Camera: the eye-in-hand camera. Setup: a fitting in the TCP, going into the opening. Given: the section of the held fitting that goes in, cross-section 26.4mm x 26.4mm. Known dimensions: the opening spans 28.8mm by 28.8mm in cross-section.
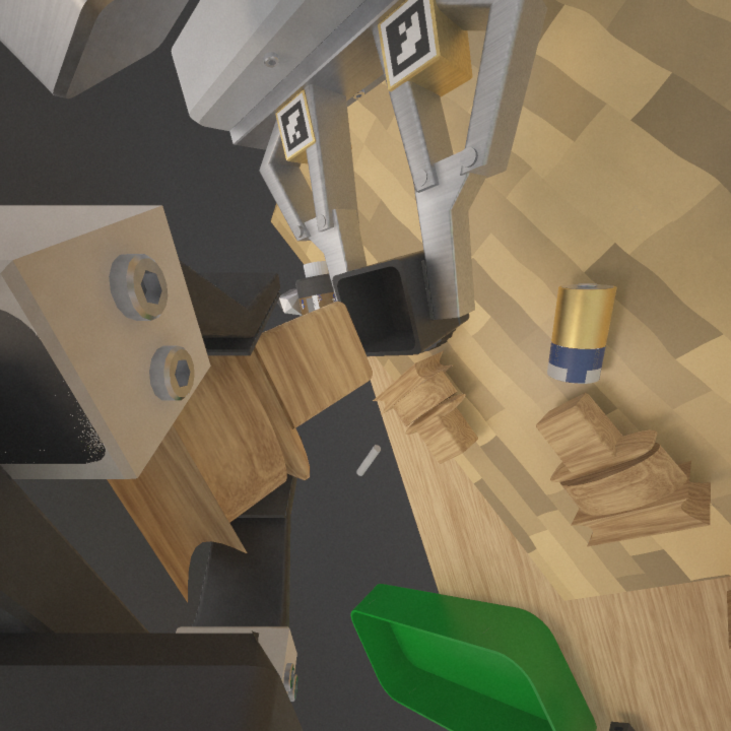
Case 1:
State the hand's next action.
Swing the fitting's back end 9° towards the camera, pivoting on its leading end. Twist it 8° clockwise, as seen from its back end. Move the fitting 4.0 mm up in the image and 6.1 mm towards the camera. Then push it straight in.
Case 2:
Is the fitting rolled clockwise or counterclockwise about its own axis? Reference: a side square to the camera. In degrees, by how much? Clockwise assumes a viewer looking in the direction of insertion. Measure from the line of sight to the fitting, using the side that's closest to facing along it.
8° clockwise
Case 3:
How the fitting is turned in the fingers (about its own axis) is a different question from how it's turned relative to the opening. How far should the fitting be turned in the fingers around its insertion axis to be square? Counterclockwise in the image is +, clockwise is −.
-30°
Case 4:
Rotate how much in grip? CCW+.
-30°
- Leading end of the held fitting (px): (337, 344)
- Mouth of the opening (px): (374, 313)
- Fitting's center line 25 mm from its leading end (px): (274, 377)
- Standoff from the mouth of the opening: 16.7 mm
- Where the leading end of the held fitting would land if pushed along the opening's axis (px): (367, 329)
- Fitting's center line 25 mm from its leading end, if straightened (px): (279, 373)
